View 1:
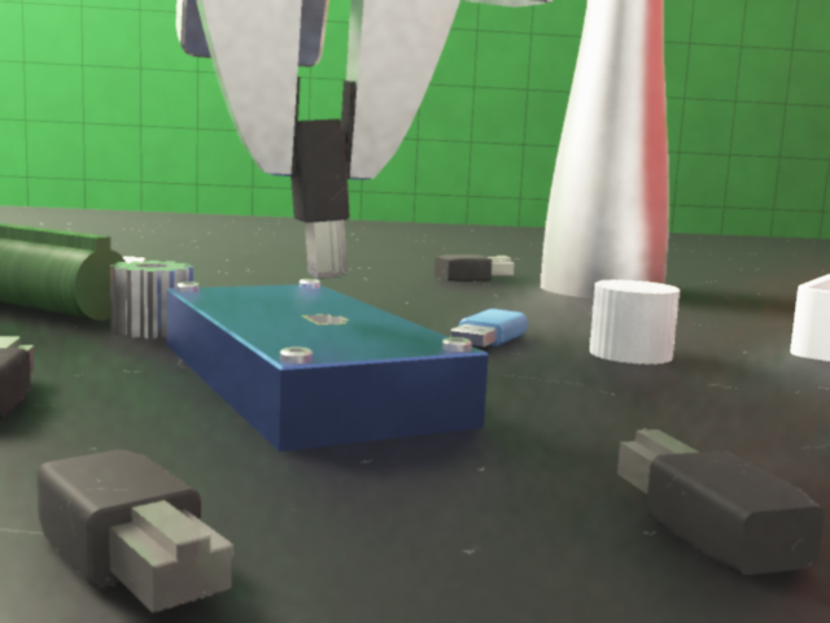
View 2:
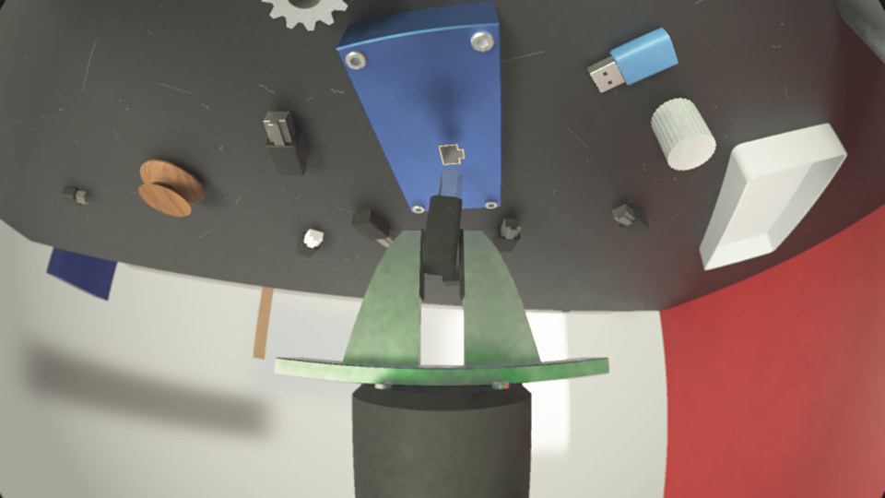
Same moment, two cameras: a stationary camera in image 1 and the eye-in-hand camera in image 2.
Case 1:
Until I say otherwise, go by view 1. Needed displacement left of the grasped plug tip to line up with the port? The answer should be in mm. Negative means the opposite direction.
0.1
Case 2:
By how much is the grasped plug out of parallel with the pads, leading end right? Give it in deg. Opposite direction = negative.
6
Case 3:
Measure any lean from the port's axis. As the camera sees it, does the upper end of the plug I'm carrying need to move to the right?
Yes
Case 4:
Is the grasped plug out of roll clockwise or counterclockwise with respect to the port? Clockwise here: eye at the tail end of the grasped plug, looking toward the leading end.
clockwise
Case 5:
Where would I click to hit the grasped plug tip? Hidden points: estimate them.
(325, 275)
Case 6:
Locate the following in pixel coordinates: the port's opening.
(323, 319)
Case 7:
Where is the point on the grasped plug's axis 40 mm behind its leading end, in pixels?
(314, 122)
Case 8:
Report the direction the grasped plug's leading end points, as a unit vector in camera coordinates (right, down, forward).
[0.05, 0.98, 0.20]
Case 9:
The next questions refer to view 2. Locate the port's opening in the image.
(449, 154)
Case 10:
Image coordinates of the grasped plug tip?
(450, 177)
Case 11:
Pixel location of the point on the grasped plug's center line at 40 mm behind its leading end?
(439, 267)
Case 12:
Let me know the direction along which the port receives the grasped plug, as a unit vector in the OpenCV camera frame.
[0.01, -0.92, 0.39]
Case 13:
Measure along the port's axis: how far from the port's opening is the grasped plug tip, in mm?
12.1 mm
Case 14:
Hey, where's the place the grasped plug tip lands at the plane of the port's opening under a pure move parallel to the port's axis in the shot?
(450, 155)
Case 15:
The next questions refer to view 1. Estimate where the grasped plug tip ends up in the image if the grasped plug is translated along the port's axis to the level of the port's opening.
(323, 319)
